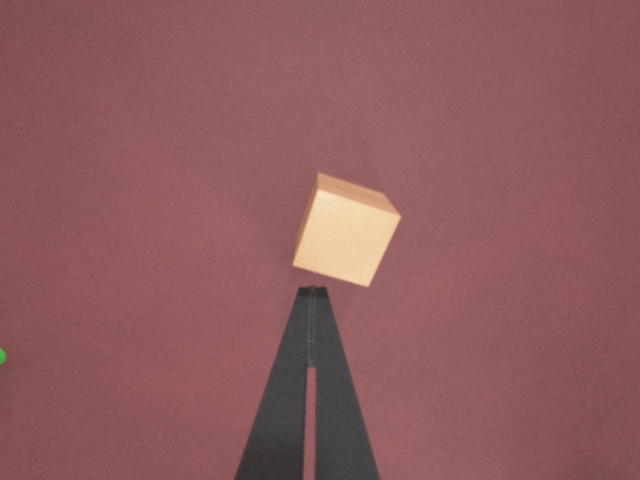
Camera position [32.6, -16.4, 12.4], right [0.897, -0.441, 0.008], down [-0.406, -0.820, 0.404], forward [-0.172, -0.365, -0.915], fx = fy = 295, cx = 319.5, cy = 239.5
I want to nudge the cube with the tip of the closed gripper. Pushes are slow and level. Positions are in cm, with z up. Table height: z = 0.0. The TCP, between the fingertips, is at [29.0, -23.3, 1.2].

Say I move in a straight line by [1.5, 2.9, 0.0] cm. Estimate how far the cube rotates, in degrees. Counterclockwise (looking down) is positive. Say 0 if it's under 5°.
-18

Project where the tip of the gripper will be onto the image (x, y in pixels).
[314, 229]

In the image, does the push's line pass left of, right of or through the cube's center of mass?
Left of it

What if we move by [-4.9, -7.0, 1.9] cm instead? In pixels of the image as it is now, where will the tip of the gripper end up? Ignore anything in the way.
[289, 457]
